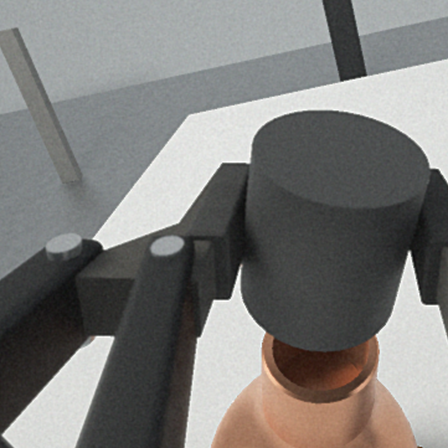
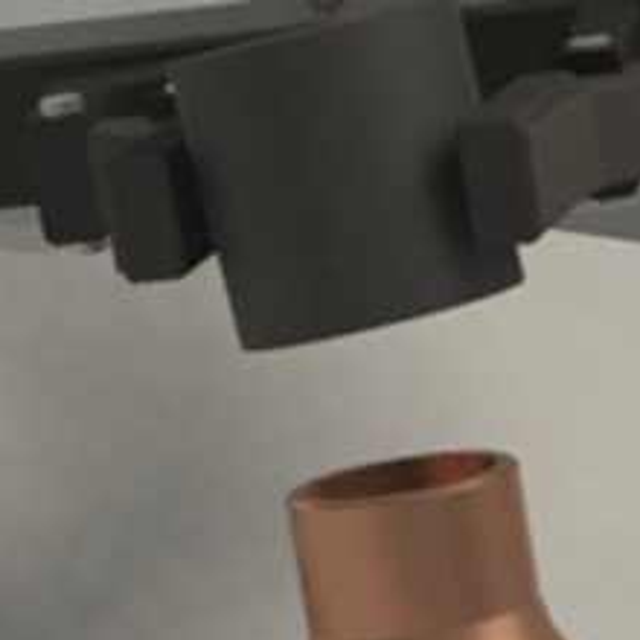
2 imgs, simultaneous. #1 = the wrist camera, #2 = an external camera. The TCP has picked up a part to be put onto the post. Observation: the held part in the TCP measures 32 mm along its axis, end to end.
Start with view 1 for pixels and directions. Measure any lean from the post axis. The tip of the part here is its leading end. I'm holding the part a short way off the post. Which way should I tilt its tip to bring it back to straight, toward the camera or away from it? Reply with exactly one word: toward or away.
toward
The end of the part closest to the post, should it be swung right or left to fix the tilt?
It should be swung right.
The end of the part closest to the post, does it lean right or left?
It leans left.
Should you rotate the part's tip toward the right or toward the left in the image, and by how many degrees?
Toward the right, 6°
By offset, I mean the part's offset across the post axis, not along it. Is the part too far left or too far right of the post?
left
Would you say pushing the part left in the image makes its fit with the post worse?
Yes
